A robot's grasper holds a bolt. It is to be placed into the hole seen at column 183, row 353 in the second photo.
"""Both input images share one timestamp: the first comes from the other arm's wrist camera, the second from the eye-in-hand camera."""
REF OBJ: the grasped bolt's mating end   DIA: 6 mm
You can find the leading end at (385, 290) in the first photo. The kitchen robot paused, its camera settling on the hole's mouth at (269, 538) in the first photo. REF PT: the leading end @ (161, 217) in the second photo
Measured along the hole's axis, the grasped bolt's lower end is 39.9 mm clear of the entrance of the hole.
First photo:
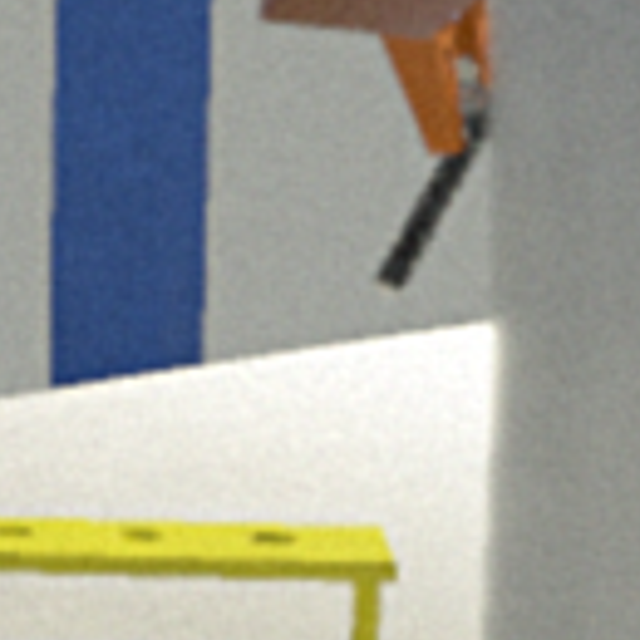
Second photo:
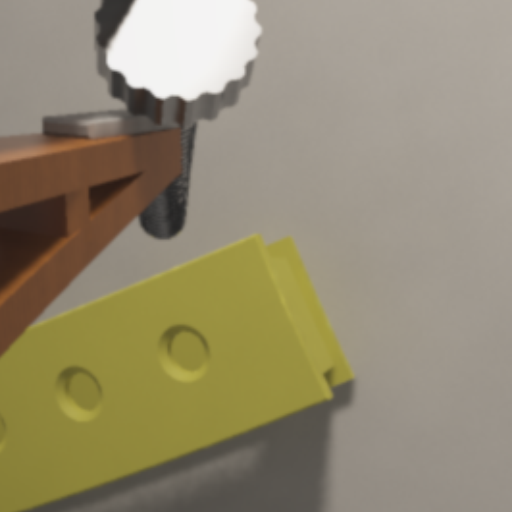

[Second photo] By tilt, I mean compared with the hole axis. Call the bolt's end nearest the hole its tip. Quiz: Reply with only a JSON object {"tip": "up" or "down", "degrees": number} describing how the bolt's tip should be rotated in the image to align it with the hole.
{"tip": "up", "degrees": 19}
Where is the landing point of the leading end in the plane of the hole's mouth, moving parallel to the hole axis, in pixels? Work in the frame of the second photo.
(248, 227)
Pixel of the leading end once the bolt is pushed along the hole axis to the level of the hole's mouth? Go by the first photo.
(377, 523)
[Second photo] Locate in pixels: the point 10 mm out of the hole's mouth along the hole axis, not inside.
(162, 359)
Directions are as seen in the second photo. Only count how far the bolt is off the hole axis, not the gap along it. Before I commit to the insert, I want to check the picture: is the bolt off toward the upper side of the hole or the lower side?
It's off toward the upper side in the picture.
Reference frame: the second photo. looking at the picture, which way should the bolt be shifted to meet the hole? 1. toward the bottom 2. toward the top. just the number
1
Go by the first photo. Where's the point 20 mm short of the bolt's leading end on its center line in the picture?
(440, 191)
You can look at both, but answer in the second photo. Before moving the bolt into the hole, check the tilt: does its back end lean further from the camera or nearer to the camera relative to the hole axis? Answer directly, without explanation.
nearer
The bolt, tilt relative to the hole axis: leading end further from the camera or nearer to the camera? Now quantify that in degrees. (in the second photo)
25° further
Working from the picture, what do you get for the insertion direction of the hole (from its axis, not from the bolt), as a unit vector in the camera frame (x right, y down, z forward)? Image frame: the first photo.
[-0.02, 0.98, 0.18]
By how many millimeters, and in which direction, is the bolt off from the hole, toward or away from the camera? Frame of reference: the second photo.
15.0 mm toward the camera
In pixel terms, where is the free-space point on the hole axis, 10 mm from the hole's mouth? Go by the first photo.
(270, 477)
